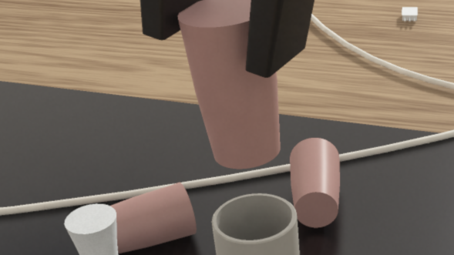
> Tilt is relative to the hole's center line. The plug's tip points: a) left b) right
b
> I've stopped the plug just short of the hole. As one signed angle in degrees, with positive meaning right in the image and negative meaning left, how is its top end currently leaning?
-3°
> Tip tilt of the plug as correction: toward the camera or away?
As correction, the tip should be tilted 2° away from the camera.
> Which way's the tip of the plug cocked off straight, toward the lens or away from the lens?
Toward
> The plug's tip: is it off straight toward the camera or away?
Toward, by 2°.
